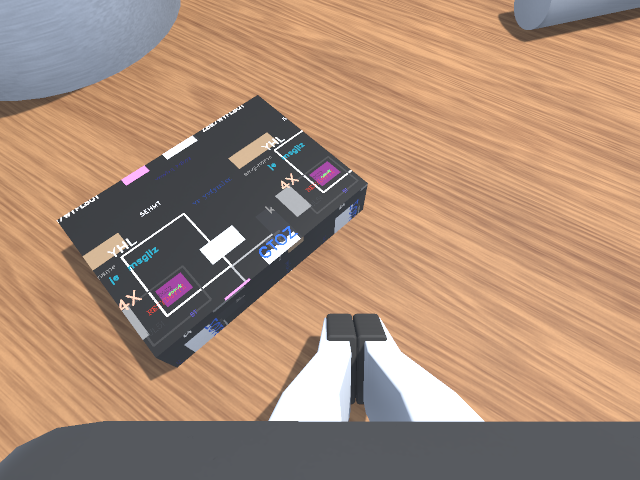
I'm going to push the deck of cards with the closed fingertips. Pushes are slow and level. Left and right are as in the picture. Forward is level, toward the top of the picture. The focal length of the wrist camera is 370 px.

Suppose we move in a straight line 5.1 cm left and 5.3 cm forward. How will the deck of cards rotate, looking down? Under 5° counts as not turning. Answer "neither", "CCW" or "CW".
neither

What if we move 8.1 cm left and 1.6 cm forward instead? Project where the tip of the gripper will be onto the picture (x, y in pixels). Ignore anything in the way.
[112, 296]

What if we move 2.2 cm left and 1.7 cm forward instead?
[285, 293]

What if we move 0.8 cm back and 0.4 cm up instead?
[353, 370]
